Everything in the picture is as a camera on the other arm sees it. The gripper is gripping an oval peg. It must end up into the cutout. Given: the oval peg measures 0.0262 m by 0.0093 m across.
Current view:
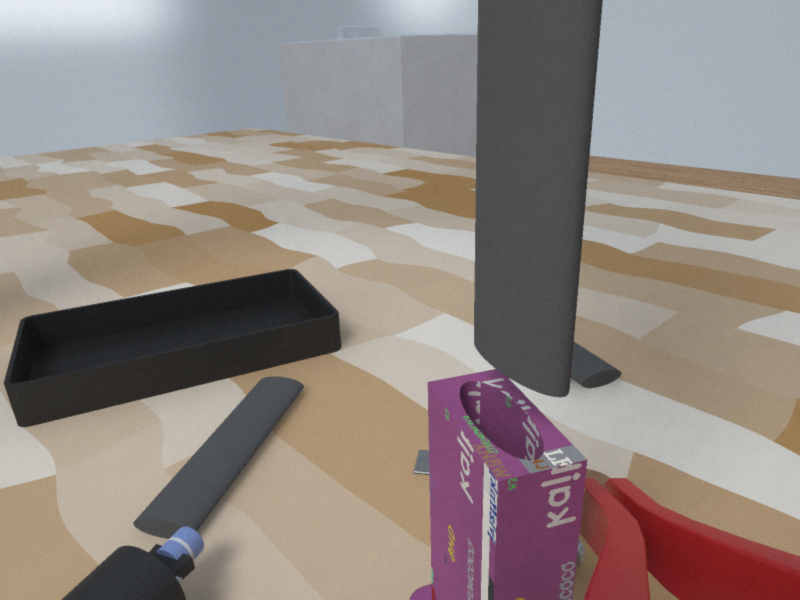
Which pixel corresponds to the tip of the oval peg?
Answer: (517, 363)
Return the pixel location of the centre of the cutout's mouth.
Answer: (498, 416)
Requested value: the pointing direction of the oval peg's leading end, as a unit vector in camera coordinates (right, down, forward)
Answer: [0.04, 0.92, 0.39]
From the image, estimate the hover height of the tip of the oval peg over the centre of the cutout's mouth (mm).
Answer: 10.9 mm
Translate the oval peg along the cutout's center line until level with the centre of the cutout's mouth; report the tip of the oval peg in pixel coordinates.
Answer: (515, 414)
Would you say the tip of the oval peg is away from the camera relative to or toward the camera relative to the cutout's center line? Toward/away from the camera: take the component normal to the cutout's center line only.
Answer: away
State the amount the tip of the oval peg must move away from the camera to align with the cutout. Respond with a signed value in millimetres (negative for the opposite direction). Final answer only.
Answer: -1.2
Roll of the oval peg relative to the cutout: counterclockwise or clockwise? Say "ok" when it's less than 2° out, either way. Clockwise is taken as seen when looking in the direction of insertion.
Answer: counterclockwise
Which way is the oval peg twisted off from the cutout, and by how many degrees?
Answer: Counterclockwise, 8°
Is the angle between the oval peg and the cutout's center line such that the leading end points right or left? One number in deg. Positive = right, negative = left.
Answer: 0
